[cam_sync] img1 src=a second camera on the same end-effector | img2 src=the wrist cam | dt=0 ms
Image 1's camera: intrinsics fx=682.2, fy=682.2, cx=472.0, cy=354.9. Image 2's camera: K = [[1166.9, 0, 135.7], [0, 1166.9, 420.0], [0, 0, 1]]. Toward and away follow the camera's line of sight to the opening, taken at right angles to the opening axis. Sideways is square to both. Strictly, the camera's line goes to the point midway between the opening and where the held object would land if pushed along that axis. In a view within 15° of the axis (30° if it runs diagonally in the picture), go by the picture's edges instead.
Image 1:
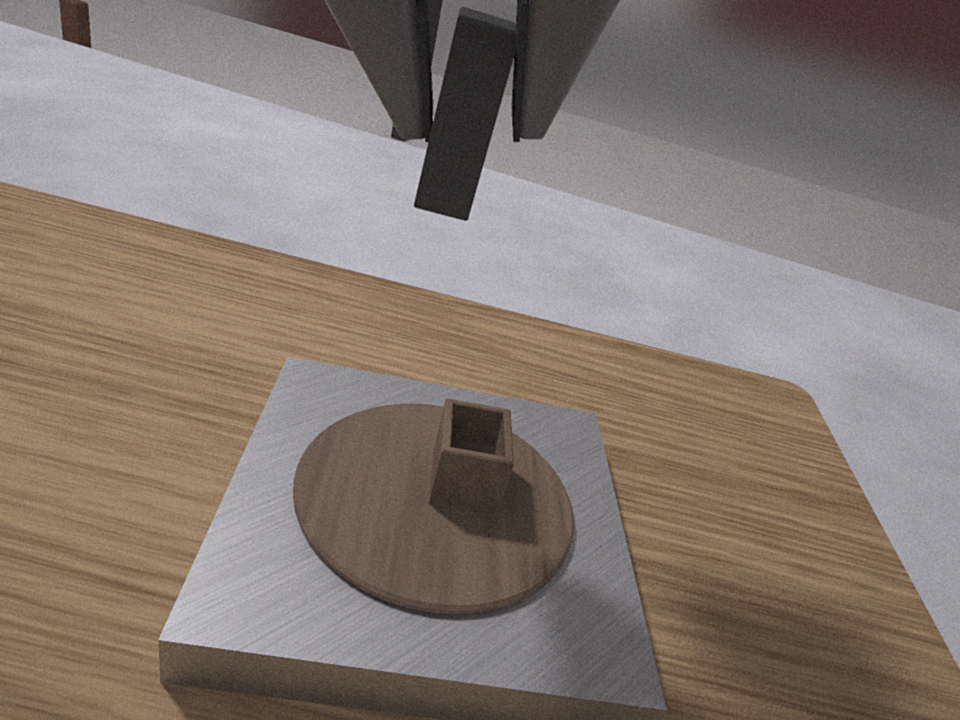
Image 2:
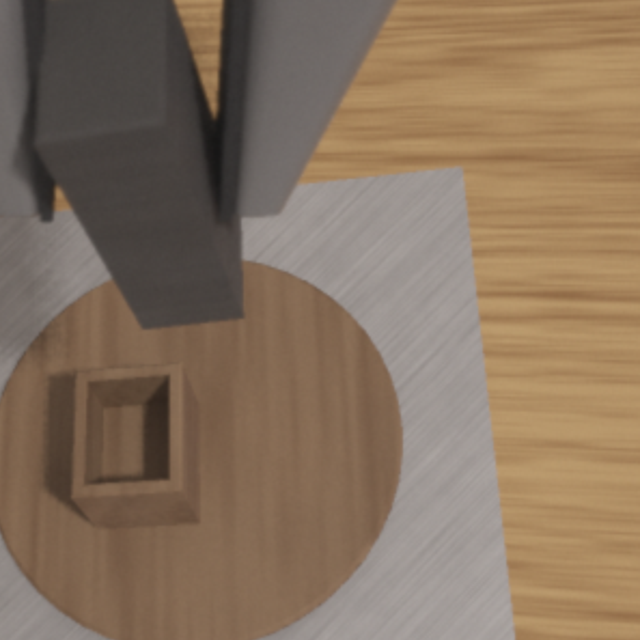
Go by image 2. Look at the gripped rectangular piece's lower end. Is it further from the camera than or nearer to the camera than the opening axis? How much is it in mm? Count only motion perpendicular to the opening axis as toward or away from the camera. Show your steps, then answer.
Image 2: tip at [193, 264], opening at [126, 428]
Image 1: tip at [442, 202], opening at [478, 428]
Let g be the gap along the axis, d the offset away from image 2's camera, and s the offset to the right in image 2
s ≈ 15.5 mm
In image 2 it looks 10.7 mm out along the axis: 0.42 g + 0.9 d - 0.1 s = 10.7
In image 1 it looks 39.5 mm out along the axis: 0.8 g - 0.51 d - 0.32 s = 39.5
Solving: g = 49.5 mm, d = -9.5 mm
Final answer: Nearer, 9.5 mm

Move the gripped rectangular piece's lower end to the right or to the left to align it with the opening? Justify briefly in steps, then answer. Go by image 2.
Tip at [193, 264], opening at [126, 428]
Gap along the axis ≈ 49.5 mm
Pushed straight in, it lands at [252, 438]
Its miss has a component of 109.5 px to the right
Scale that way ≈ 7.05 px/mm
Offset = 109.5 / 7.05 = 15.5 mm
Final answer: Left
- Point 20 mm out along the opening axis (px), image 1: [498, 355]
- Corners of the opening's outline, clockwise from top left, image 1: [453, 402], [503, 412], [505, 455], [450, 446]
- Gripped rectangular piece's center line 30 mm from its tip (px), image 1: [484, 36]
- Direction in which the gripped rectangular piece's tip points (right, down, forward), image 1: [-0.26, 0.82, 0.51]
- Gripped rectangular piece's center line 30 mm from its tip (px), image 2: [109, 78]
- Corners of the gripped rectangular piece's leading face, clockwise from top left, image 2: [149, 214], [237, 202], [240, 317], [148, 327]
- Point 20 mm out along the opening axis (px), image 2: [92, 371]
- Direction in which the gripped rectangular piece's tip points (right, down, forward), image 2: [0.26, 0.37, 0.89]
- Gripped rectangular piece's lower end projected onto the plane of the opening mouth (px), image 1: [401, 406]
